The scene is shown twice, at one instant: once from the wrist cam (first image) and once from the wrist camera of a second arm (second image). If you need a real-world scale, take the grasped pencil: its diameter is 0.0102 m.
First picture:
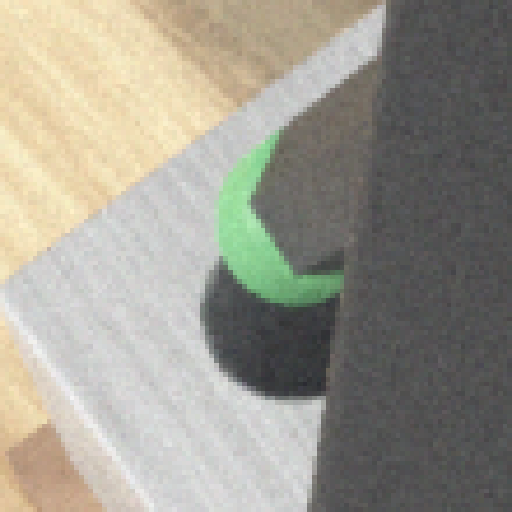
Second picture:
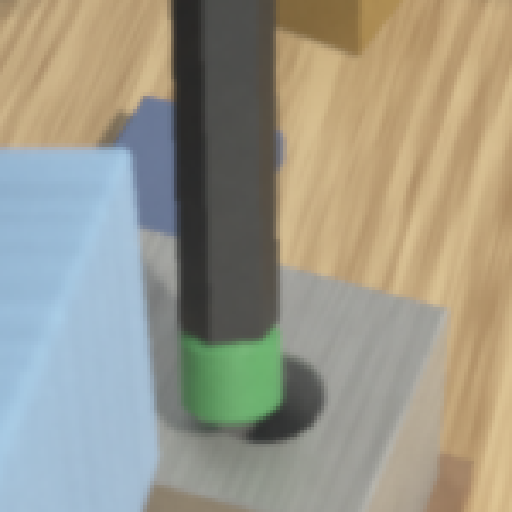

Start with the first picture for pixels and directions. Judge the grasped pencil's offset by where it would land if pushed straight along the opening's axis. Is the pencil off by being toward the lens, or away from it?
Away from the lens, 4.4 mm.
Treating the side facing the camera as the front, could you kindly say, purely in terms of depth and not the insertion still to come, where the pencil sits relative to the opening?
Behind it
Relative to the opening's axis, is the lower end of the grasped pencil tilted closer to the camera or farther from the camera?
farther
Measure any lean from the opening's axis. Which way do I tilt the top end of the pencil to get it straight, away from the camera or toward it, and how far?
Away from the camera, 20 degrees
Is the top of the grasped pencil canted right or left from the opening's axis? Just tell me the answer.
right
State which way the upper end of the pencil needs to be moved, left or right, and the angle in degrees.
Left, 17 degrees
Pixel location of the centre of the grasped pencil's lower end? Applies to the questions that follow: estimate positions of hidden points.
(291, 223)
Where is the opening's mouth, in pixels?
(301, 303)
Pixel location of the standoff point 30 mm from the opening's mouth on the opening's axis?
(240, 90)
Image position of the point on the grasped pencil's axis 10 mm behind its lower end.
(334, 194)
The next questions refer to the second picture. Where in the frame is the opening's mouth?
(265, 396)
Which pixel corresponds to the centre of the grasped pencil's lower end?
(231, 407)
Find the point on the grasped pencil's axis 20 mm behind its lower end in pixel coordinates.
(227, 224)
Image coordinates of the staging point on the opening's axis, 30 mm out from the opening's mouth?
(261, 196)
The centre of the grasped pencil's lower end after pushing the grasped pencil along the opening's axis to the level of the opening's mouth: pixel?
(231, 419)
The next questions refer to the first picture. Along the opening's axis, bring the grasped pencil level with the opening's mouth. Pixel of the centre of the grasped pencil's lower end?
(294, 235)
